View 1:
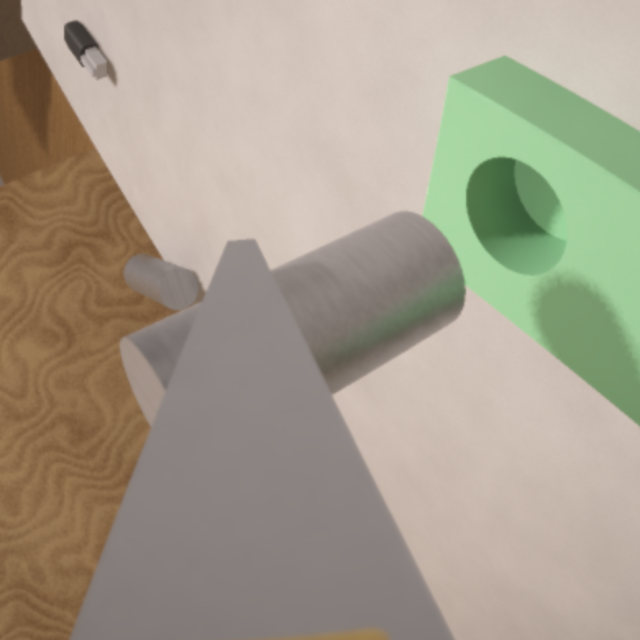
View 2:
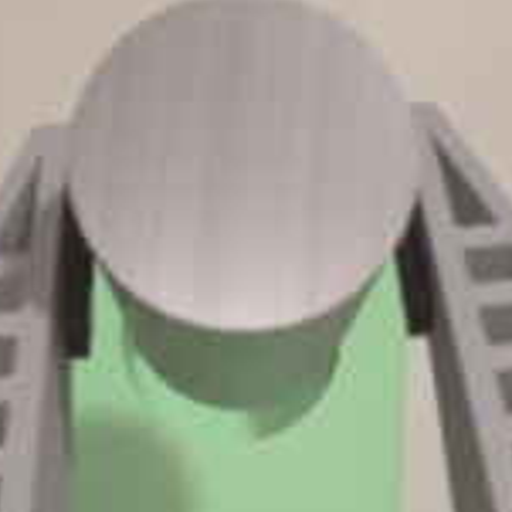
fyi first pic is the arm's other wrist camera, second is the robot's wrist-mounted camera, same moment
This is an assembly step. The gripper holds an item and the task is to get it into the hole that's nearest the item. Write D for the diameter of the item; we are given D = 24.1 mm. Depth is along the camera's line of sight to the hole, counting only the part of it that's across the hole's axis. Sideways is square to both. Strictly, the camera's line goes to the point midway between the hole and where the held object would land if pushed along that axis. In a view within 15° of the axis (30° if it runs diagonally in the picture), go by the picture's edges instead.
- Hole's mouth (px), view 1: (514, 217)
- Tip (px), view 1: (419, 269)
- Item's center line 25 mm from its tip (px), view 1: (317, 324)
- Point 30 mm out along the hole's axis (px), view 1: (422, 275)
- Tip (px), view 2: (237, 299)
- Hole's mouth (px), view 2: (230, 334)
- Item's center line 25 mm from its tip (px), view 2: (239, 251)
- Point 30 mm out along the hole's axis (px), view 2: (224, 305)
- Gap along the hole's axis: 30.6 mm
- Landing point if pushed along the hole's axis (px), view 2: (241, 330)
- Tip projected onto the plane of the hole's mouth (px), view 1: (513, 211)
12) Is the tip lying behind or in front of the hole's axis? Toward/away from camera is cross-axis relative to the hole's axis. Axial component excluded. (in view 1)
In front
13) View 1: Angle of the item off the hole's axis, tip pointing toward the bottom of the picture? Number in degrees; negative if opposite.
3
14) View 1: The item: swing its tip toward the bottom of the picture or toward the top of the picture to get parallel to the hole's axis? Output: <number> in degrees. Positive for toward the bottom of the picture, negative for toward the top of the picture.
-3
